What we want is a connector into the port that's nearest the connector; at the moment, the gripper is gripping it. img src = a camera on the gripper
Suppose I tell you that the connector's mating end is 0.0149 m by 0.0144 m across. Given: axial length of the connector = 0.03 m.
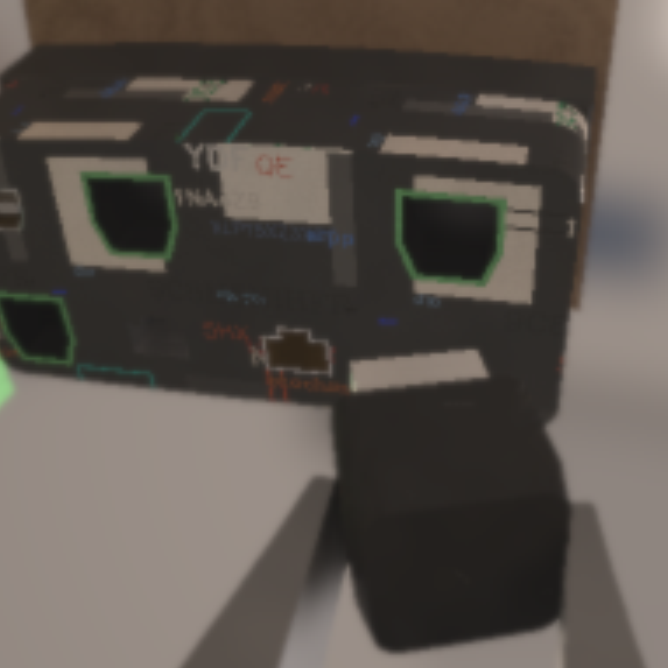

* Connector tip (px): [415, 406]
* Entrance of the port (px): [449, 239]
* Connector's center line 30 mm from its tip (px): [468, 576]
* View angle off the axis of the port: 34 degrees
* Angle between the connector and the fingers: 22 degrees
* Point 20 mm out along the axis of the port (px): [429, 313]
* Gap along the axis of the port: 46.2 mm
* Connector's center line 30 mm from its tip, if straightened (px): [367, 614]
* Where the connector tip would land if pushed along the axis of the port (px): [466, 209]

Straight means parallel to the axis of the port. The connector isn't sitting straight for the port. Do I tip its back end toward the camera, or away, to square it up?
Away

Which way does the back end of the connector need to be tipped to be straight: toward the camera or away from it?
The back end needs to be tipped away from the camera.

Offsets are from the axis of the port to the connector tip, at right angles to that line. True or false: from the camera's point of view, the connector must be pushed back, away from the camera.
True

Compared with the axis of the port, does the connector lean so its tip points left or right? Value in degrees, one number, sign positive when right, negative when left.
-16

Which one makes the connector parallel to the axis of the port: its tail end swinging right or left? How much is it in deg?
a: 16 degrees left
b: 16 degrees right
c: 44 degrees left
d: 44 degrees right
a

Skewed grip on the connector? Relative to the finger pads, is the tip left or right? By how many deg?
Left, 19 degrees
